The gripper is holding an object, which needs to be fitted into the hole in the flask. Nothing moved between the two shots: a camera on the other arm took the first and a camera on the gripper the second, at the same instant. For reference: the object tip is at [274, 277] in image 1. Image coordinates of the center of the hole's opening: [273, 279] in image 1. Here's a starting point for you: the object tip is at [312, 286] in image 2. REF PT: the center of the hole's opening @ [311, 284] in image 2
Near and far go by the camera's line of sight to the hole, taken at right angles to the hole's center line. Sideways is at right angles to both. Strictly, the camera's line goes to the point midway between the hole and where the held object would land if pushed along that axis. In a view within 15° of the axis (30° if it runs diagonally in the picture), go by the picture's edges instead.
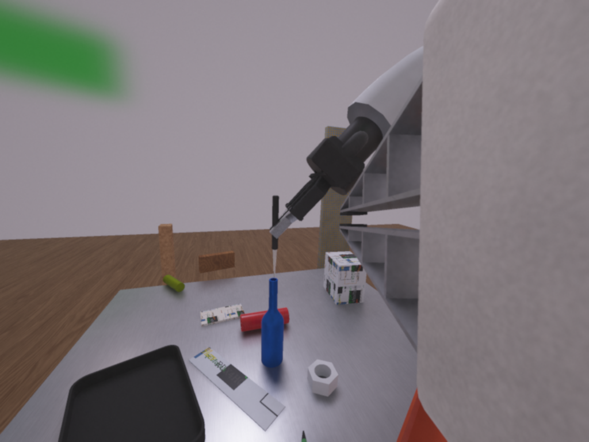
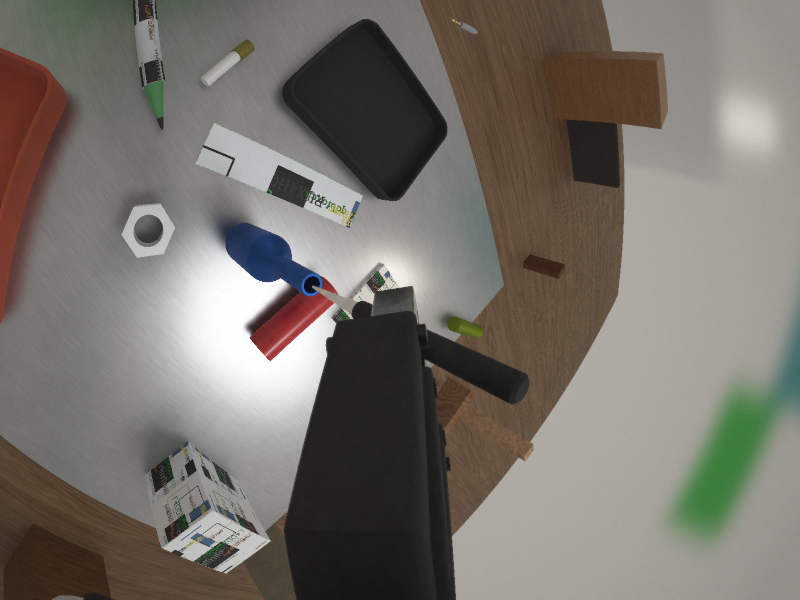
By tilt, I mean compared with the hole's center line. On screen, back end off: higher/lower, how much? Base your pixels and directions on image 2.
Higher, 2°

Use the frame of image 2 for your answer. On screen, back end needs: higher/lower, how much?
Lower, 2°

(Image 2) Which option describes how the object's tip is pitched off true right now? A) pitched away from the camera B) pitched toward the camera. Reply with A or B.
A

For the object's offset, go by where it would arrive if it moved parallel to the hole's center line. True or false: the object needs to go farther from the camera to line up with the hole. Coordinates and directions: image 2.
True

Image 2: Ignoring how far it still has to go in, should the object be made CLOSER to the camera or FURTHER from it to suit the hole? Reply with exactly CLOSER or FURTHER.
FURTHER

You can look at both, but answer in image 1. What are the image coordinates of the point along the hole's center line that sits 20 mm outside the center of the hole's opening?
[273, 264]

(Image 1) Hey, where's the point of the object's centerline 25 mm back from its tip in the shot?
[274, 258]

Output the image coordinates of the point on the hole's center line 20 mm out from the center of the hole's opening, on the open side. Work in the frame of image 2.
[333, 298]

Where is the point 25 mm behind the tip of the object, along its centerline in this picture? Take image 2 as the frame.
[341, 301]

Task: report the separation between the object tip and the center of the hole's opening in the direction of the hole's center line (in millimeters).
3

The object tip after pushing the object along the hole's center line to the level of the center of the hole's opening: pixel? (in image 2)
[309, 284]

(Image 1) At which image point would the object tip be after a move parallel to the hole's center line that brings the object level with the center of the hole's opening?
[274, 279]

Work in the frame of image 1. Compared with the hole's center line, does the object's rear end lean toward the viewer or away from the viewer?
toward

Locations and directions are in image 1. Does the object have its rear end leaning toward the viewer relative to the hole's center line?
yes
